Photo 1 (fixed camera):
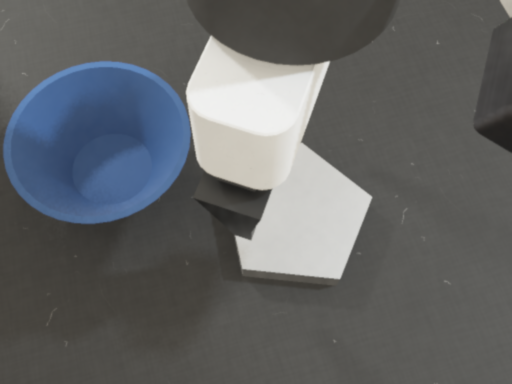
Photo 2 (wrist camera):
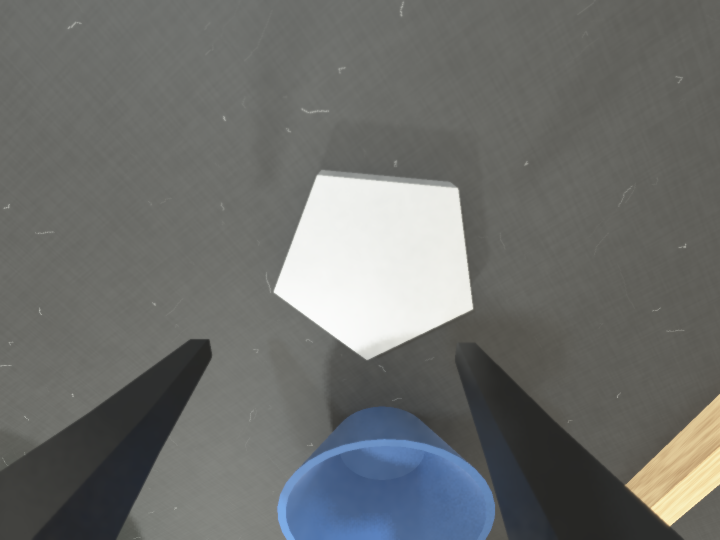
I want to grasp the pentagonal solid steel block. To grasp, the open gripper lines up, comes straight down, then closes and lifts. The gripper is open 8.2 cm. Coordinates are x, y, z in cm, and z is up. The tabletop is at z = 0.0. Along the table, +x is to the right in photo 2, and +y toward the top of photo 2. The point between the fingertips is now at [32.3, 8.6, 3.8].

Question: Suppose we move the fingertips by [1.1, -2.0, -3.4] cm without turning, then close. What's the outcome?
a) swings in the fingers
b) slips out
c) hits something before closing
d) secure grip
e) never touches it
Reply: b

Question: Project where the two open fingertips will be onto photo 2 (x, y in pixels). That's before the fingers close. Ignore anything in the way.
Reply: [273, 340] and [459, 343]

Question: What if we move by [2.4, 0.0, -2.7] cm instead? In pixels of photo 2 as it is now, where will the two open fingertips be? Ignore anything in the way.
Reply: [297, 308] and [502, 311]

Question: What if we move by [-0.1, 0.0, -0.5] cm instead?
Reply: [211, 339] and [448, 342]

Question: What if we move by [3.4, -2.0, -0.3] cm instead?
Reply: [316, 388] and [542, 391]

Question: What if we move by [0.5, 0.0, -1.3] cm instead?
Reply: [238, 326] and [461, 329]

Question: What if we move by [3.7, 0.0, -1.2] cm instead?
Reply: [323, 328] and [549, 331]
